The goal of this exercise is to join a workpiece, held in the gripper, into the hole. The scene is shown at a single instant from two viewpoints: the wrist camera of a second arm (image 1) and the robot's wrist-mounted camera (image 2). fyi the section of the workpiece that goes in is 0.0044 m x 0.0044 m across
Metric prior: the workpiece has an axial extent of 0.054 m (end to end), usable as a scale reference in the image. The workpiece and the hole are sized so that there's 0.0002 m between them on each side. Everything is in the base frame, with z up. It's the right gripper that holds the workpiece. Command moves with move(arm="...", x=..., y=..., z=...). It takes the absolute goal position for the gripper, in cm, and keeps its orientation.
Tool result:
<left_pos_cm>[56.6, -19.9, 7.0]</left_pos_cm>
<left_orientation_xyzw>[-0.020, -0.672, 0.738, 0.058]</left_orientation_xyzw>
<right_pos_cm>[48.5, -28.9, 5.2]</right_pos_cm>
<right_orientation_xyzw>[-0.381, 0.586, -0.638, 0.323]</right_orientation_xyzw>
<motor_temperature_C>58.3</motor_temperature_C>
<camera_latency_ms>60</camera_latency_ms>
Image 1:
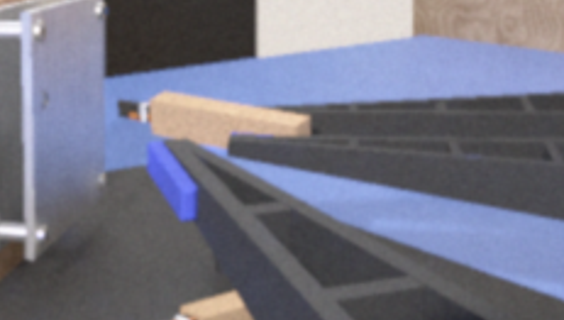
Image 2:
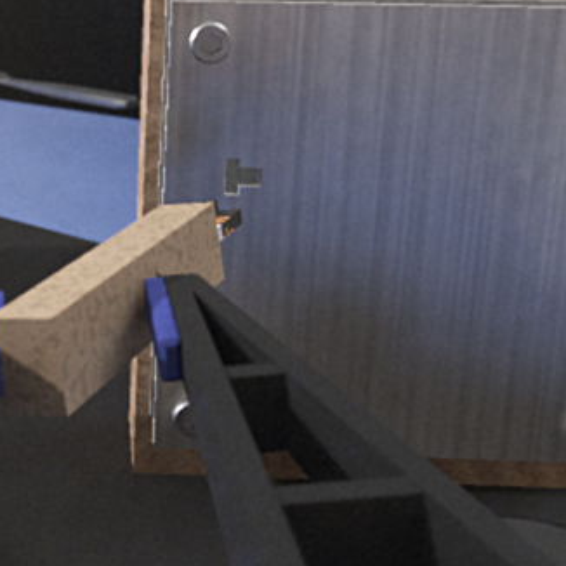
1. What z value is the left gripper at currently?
7.0 cm
